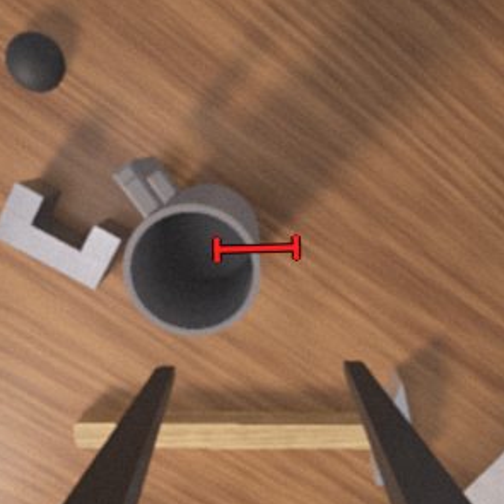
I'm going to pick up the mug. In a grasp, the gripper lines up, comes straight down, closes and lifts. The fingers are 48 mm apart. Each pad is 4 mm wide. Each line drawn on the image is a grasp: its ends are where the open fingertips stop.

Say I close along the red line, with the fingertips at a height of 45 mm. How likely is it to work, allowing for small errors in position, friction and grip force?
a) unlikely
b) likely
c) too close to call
b
